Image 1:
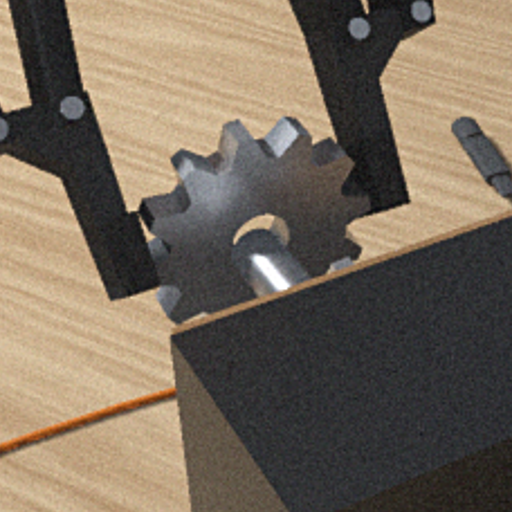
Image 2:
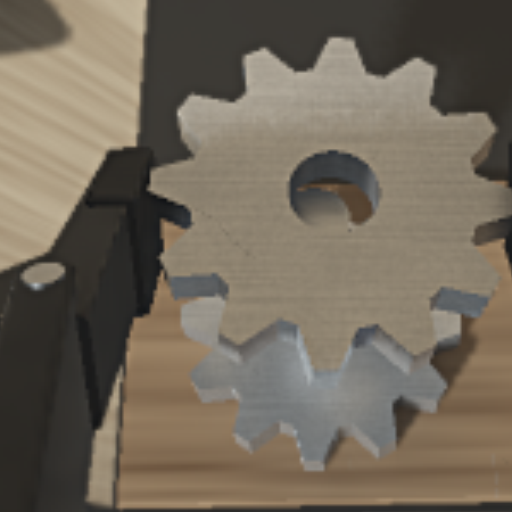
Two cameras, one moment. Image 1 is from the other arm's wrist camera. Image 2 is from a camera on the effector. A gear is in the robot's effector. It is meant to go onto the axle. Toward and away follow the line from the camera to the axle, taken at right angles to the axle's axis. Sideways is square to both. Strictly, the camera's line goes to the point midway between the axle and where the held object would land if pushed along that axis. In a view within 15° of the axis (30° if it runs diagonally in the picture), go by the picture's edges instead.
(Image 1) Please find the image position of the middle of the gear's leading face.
[261, 240]
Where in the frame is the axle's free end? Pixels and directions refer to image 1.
[254, 249]
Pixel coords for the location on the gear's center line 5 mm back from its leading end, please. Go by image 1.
[252, 228]
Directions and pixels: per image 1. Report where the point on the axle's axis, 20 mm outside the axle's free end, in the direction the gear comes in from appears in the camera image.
[214, 202]
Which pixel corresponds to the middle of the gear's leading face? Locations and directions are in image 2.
[331, 216]
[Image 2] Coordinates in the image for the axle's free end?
[314, 220]
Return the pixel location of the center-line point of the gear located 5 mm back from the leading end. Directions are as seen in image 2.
[332, 201]
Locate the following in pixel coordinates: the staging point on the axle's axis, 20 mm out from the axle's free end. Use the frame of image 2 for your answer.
[310, 154]
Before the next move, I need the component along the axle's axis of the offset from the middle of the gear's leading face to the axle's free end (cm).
0.17 cm
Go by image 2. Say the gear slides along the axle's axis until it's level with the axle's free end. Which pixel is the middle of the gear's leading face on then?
[331, 221]
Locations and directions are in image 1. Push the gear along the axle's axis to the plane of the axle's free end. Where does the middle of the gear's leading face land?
[264, 245]
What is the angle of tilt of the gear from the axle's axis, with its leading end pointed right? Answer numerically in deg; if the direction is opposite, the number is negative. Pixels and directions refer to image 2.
-4
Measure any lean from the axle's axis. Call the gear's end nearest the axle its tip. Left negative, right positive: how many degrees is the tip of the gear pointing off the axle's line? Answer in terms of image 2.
-4°
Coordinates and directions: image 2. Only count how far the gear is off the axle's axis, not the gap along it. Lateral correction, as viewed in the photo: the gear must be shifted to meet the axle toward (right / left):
Left
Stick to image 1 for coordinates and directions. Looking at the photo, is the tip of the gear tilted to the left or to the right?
To the left.
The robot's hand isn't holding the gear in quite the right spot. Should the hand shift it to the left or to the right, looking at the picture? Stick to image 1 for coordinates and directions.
It should shift it to the left.
